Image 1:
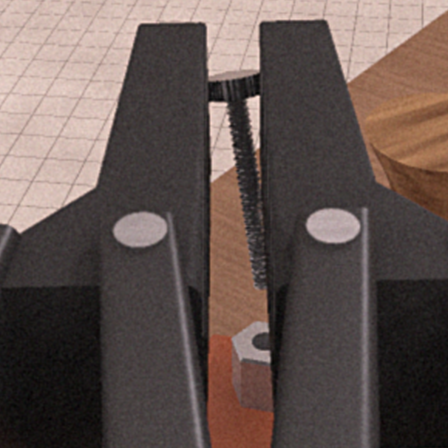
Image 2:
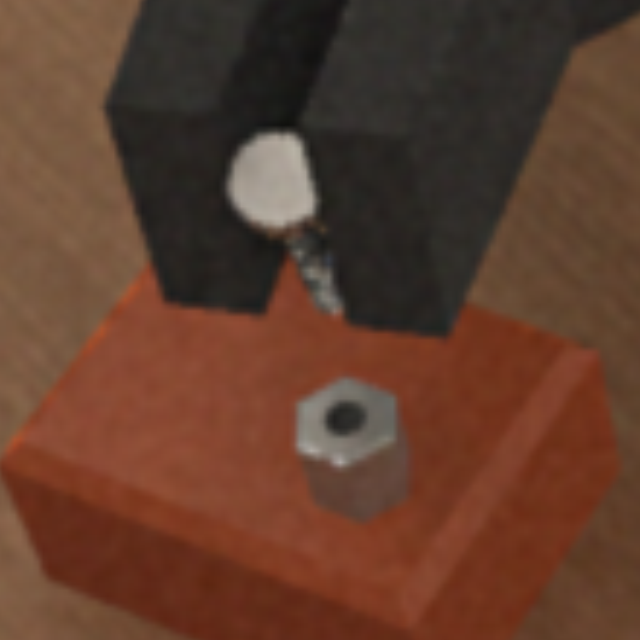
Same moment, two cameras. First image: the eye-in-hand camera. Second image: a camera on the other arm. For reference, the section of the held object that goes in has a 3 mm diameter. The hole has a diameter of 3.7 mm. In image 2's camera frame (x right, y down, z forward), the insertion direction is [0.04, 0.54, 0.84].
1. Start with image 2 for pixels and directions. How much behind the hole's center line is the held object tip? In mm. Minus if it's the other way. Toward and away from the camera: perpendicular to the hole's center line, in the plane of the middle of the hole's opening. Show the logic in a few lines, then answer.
Image 2: tip at (329, 297), hole at (345, 418)
Image 1: tip at (265, 286), hole at (265, 341)
Let g be the gap along the axis, d the offset away from image 2's camera, and s the offset to the right in image 2
s ≈ 1.6 mm
In image 2 it looks 9.7 mm out along the axis: 0.63 g + 0.78 d = 9.7
In image 1 it looks 6.8 mm out along the axis: 0.74 g - 0.58 d - 0.34 s = 6.8
Solving: g = 12.0 mm, d = 2.7 mm
So: +2.7
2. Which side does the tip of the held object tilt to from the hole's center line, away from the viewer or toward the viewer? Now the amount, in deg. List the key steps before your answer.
Tip at (329, 297)
20 mm back along its center line: (292, 214)
If it were straight, that would be at (281, 130)
The difference has a component of 71.4 px toward the viewer
At about 9.86 px/mm, that's 71.4 / 9.86 = 7.2 mm
Its top leans asin(7.2 / 20) = 21° that way, so its tip points away from the viewer
So: 21° away
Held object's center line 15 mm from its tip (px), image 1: (247, 172)
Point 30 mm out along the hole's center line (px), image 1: (264, 153)
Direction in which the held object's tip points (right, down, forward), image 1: [0.15, 0.98, 0.16]
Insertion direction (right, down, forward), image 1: [0.02, 0.87, 0.49]
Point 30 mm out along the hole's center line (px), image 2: (274, 179)
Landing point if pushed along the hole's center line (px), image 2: (355, 388)
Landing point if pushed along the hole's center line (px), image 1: (265, 358)
